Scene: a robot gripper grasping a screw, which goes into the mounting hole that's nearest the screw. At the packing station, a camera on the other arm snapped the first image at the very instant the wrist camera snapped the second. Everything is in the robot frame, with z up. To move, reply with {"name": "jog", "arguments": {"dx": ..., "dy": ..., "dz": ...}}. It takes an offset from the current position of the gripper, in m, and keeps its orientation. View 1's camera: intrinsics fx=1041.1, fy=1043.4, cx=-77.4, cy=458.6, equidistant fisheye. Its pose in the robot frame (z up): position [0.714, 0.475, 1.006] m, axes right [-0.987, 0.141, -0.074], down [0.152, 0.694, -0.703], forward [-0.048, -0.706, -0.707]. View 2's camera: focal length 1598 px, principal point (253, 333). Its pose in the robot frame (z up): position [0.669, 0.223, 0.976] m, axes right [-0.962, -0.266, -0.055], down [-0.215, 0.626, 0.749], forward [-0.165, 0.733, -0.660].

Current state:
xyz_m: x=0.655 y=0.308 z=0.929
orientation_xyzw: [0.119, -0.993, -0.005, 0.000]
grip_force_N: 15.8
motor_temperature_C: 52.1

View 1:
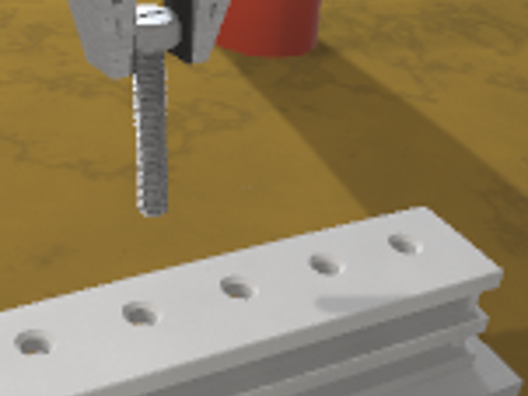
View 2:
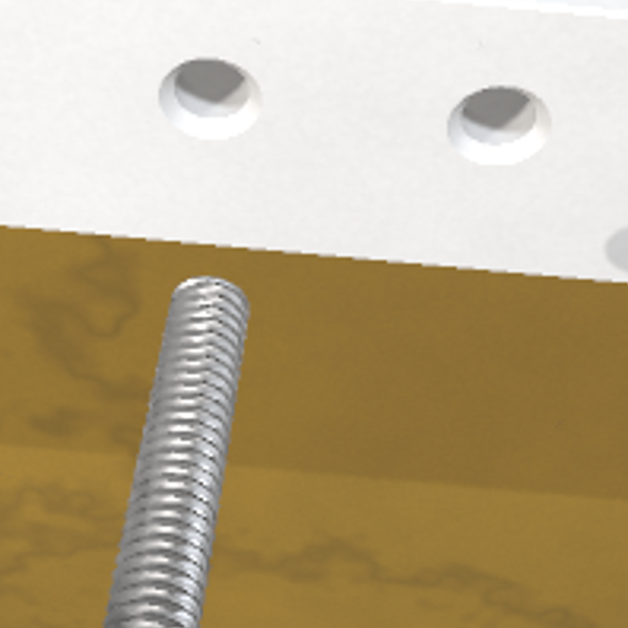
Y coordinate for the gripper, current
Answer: 0.308 m
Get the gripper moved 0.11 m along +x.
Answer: {"name": "jog", "arguments": {"dx": 0.110, "dy": 0.000, "dz": 0.000}}
